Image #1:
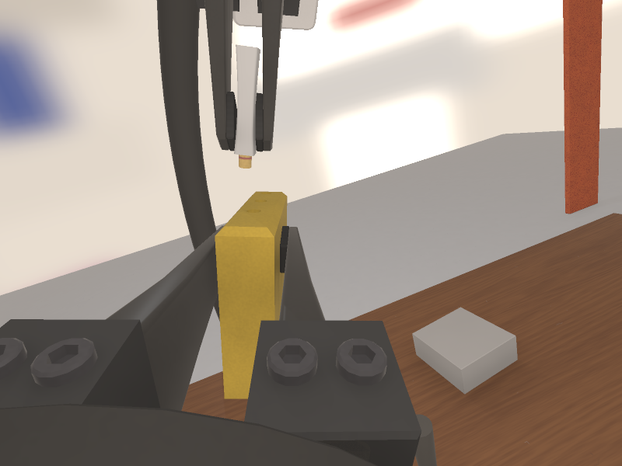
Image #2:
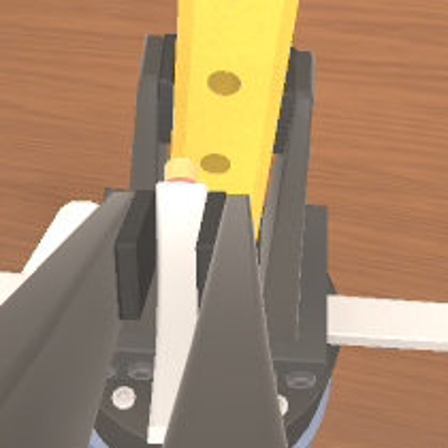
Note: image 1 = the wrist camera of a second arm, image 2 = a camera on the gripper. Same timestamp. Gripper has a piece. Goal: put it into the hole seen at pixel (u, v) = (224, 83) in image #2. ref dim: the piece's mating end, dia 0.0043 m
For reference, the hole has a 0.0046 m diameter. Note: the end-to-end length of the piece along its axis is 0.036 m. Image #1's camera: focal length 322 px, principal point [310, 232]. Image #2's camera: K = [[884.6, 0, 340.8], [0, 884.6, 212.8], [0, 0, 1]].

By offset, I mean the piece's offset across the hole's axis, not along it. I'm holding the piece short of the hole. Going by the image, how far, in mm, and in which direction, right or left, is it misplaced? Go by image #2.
5 mm, left
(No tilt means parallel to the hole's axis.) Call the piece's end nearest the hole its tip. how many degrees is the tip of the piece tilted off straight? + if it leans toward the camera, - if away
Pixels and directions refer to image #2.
+8°
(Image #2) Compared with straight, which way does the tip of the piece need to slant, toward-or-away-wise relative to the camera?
Away from the camera
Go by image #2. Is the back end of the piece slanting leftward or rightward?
It slants rightward.
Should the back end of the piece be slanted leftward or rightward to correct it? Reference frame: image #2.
It should be slanted leftward.
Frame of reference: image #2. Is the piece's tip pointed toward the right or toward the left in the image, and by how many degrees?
Toward the left, 5°
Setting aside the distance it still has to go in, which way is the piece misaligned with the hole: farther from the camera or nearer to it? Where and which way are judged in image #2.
Farther
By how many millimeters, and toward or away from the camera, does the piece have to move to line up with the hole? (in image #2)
4 mm toward the camera.
